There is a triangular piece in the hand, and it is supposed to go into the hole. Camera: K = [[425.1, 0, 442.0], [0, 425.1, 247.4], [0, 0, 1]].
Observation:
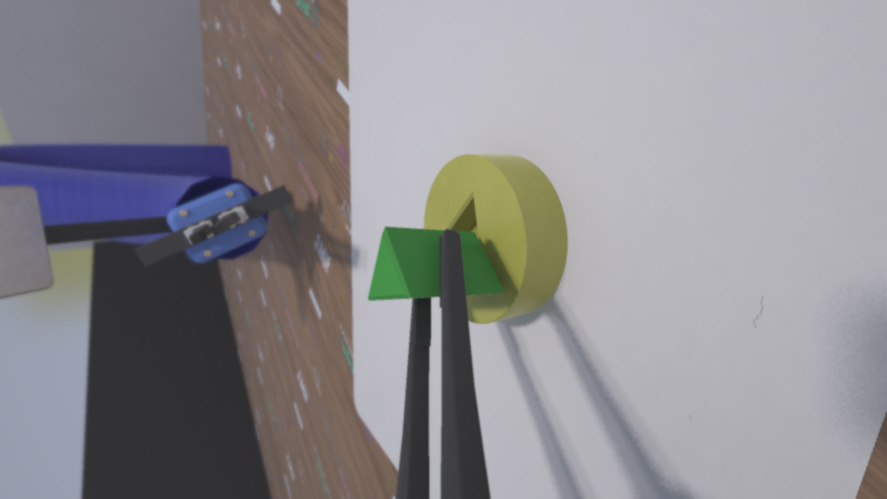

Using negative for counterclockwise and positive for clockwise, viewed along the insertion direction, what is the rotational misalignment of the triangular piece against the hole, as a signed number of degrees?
-33.8°

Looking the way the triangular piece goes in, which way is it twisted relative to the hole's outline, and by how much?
Counterclockwise, 33.8°

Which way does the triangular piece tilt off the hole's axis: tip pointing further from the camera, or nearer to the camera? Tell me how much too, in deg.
Further, 5.0 degrees

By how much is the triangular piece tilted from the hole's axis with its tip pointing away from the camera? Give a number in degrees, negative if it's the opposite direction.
5.0

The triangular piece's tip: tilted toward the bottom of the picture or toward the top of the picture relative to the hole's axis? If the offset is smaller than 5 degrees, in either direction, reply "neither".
Down

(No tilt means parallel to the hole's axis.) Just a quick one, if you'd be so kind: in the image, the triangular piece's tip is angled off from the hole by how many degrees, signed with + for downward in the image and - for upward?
+7.3°

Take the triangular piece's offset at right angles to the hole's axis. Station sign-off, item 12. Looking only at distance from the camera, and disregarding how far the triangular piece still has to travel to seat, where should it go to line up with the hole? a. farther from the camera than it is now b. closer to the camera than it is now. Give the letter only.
a

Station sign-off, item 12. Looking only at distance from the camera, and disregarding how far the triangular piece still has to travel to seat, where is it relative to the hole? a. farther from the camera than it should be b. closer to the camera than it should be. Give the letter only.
b

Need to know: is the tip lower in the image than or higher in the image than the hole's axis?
Lower

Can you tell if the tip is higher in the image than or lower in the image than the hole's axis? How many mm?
Lower, 14.6 mm

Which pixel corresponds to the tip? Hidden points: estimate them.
[480, 273]

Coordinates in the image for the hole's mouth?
[464, 234]

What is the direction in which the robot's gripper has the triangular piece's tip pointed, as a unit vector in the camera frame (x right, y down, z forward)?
[0.80, 0.03, 0.60]

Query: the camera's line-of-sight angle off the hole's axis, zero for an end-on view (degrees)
54.6 degrees

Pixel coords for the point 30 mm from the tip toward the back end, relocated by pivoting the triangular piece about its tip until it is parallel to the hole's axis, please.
[403, 287]

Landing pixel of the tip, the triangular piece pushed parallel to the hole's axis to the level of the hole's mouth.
[484, 272]
